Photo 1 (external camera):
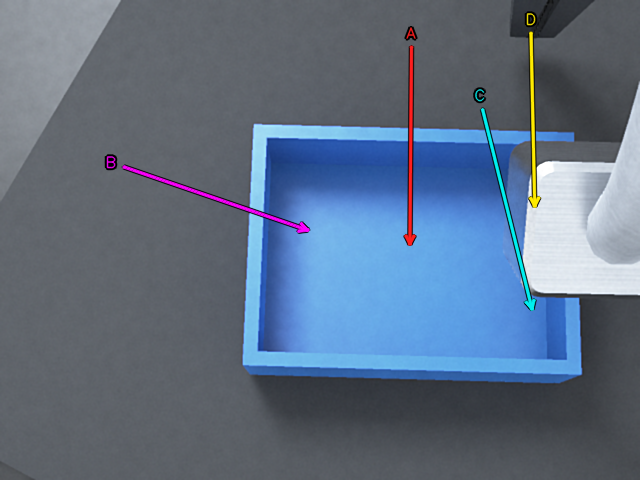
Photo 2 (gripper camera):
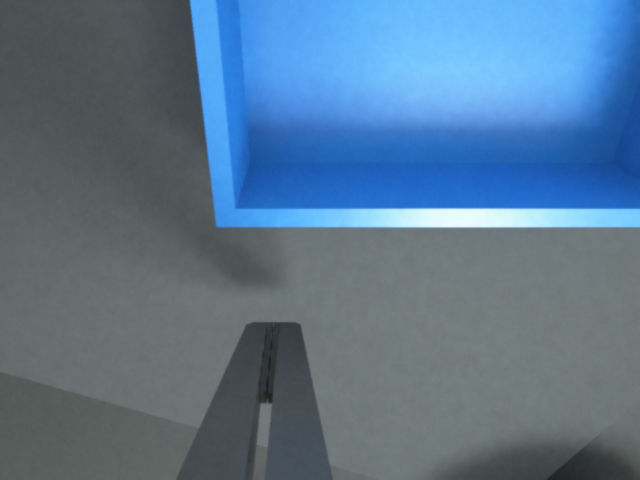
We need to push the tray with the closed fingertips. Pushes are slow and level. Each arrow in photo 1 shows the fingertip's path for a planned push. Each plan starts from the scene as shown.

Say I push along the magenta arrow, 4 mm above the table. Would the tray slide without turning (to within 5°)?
Yes

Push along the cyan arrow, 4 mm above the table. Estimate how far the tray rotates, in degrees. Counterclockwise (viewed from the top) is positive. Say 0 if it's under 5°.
-43

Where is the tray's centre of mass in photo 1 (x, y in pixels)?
[407, 258]
